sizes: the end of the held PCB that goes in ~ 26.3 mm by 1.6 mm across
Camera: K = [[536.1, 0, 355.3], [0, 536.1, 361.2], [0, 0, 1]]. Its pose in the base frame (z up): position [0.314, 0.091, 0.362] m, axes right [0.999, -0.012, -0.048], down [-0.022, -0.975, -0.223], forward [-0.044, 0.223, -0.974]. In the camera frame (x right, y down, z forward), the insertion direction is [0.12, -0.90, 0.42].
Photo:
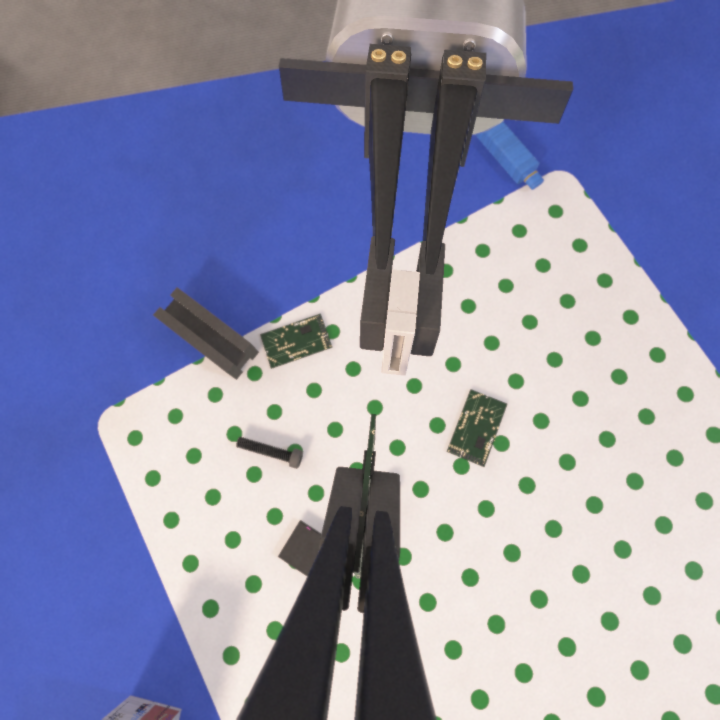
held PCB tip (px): (373, 427)
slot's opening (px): (396, 355)
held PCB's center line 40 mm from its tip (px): (359, 556)
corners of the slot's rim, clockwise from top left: (394, 335), (404, 336), (398, 372), (389, 371)
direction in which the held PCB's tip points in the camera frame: [0.12, -0.90, 0.42]
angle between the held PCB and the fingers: 47°
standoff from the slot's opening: 27 mm
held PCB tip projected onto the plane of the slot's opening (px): (381, 354)
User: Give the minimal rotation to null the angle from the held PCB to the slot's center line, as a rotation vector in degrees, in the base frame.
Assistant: [0, 0, 0]
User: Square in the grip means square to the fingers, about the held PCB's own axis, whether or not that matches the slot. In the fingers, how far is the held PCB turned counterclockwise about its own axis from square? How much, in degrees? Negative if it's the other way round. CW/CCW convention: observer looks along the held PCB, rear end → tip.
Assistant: 2
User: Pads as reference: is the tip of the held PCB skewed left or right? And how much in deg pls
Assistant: 0°
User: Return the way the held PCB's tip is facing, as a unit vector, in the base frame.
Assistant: [0.12, 0.97, -0.21]
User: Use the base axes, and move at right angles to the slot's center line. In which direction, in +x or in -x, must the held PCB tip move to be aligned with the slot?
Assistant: +x
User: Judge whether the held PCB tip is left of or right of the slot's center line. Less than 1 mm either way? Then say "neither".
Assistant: left
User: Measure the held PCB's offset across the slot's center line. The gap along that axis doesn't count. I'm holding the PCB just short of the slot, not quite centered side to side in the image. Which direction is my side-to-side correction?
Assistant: Rightward.
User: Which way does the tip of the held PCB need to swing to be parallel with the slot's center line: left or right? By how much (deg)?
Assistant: 0°
